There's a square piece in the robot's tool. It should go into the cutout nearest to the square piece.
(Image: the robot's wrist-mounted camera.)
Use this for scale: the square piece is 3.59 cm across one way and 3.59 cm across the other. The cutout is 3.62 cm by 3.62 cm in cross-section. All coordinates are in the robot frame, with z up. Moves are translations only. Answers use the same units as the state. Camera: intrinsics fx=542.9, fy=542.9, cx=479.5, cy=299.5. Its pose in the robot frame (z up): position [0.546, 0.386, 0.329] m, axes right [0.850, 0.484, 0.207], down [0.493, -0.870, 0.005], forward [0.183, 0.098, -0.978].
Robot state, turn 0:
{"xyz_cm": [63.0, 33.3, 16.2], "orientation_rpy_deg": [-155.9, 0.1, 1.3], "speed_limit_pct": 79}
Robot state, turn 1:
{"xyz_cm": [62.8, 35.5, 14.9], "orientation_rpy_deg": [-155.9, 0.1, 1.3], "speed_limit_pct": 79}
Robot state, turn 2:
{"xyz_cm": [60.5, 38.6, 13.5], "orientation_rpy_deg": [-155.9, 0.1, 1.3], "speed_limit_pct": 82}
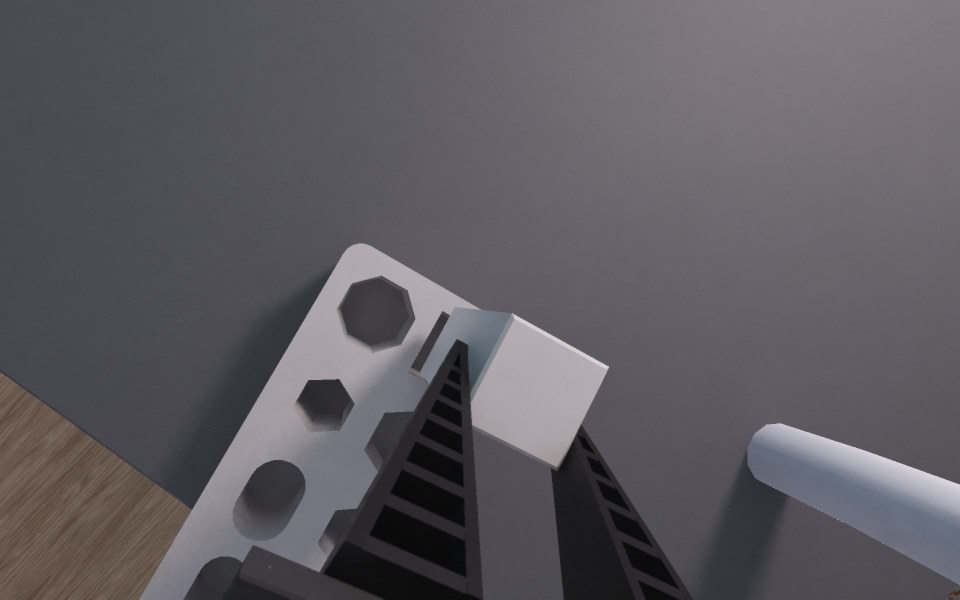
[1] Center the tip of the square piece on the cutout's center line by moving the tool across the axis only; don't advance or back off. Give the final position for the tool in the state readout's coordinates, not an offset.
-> [60.3, 38.2, 13.5]

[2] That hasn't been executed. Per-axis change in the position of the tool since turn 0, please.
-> [-2.5, 5.3, -2.7]

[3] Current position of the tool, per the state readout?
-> [60.5, 38.6, 13.5]

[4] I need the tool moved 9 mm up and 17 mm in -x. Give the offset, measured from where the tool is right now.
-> [-1.7, 0.0, 0.9]
